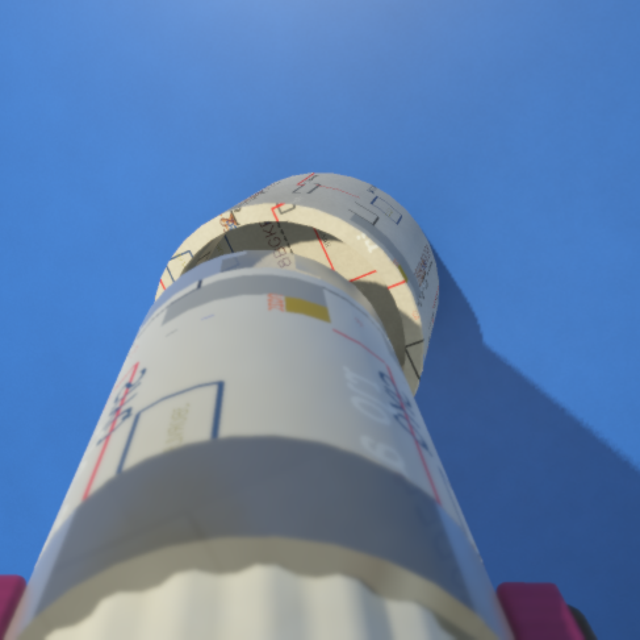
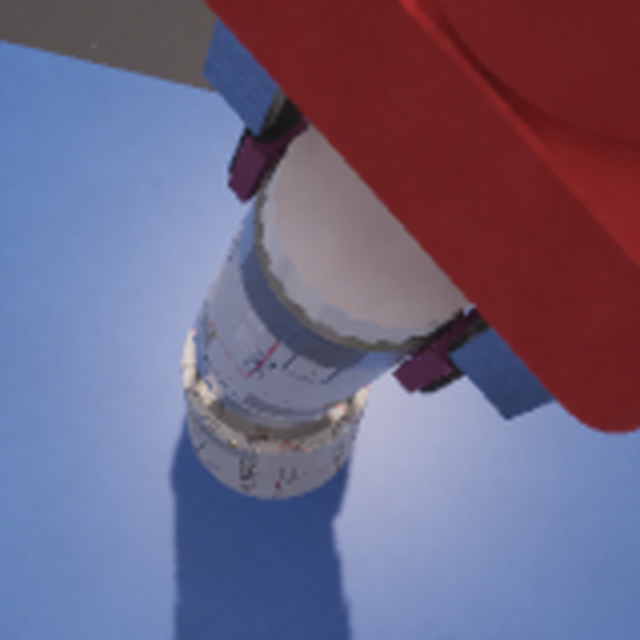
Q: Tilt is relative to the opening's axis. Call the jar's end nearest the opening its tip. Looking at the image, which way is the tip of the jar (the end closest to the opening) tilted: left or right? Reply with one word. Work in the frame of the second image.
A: left
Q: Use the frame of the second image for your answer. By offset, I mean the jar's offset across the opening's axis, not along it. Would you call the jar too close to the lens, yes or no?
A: Yes
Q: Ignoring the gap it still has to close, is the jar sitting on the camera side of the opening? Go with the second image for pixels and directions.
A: Yes
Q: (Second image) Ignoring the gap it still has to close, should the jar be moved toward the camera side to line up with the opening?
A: No
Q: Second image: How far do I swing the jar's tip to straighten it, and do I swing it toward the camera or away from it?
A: 11°, toward the camera
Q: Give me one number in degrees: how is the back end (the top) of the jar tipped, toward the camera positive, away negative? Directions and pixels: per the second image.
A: +11°
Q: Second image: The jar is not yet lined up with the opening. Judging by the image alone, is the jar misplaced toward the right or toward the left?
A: Toward the left
